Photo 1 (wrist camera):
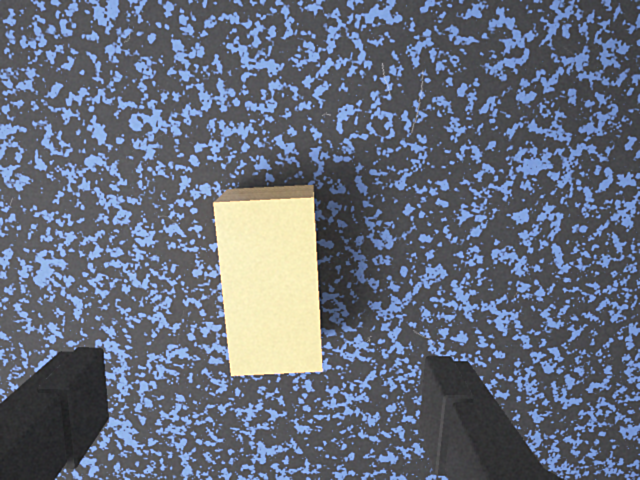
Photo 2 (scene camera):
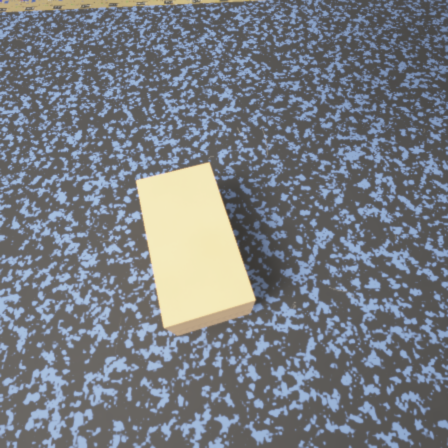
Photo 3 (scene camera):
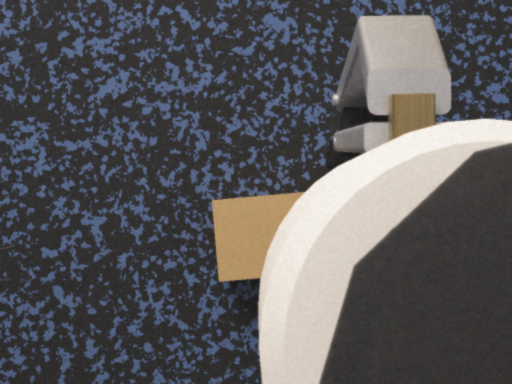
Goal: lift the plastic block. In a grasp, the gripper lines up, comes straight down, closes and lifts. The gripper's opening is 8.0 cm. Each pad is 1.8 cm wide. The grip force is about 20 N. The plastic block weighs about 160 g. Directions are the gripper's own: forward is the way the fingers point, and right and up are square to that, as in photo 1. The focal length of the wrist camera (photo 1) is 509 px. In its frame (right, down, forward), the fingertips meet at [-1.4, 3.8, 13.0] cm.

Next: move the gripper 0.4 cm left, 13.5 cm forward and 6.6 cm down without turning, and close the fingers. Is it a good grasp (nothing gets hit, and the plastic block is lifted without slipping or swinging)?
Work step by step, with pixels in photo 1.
Open fingertips: [205, 361] and [352, 364]
Their height above the table: 2.5 cm
Way in: clear.
The fingers overlap it by 1.6 cm from their tips.
Width at the pads: 4.6 cm
Once gripped, the pads press on it head-on.
Weight: about 160 g
Center of mass: [273, 277], 4.4 cm horizontally from the middle of where it's gripped
The pads can hold that.
Answer: Yes.
